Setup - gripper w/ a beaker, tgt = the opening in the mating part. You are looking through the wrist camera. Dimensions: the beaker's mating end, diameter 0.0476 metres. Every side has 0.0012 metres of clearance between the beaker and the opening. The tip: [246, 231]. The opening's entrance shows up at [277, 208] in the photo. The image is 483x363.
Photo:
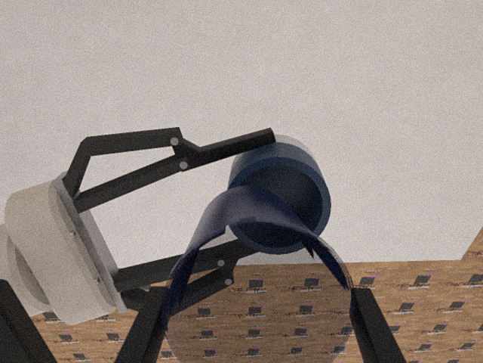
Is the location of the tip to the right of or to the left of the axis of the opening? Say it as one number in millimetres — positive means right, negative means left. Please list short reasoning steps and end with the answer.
Tip at [246, 231], opening at [277, 208]
Gap along the axis ≈ 25.6 mm
Pushed straight in, it lands at [247, 210]
Its miss has a component of 29.6 px left
Scale that way ≈ 1.8 px/mm
Offset = 29.6 / 1.8 = 16.4 mm
Answer: -16.4
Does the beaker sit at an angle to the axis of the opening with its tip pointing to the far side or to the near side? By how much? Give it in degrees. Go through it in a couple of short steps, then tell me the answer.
Tip at [246, 231]
50 mm back along its center line: [254, 280]
If it were straight, that would be at [243, 291]
The difference has a component of 9.9 px to the near side
At about 2.2 px/mm, that's 9.9 / 2.2 = 4.5 mm
Its tail end leans asin(4.5 / 50) = 5° that way, so its tip points to the far side
Answer: Far side, 5°
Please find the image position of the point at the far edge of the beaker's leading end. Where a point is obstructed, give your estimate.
[248, 274]
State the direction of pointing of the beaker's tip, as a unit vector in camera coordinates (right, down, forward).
[-0.05, -0.26, 0.96]
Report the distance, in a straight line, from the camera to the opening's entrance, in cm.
23.3 cm
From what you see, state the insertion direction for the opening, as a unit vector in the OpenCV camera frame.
[0.04, -0.35, 0.94]
